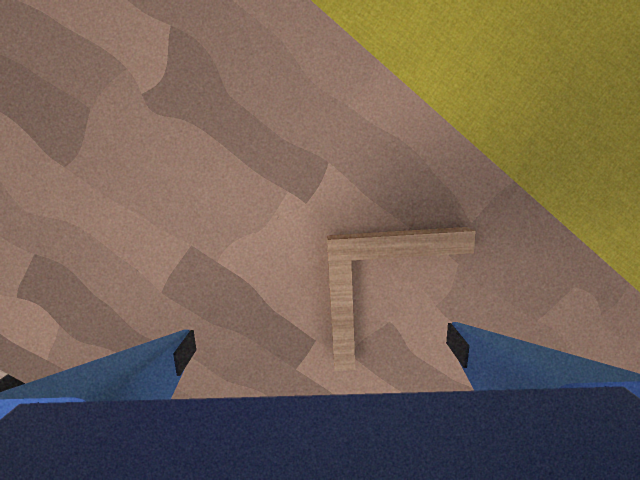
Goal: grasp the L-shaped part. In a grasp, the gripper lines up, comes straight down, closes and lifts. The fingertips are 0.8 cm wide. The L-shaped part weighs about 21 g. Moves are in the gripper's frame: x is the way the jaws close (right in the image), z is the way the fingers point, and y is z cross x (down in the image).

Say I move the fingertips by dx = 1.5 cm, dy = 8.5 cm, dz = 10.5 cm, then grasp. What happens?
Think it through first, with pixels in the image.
Open fingertips: [281, 361] and [400, 358]
Their height above the table: 0.6 cm
Way in: clear.
The fingers overlap it by 0.7 cm from their tips.
Width at the pads: 1.4 cm
Once gripped, the pads press on it head-on.
Weight: about 21 g
Center of mass: [371, 277], 7.0 cm horizontally from the middle of where it's gripped
The pads can hold that.
Answer: It's held firmly, and lifts cleanly.
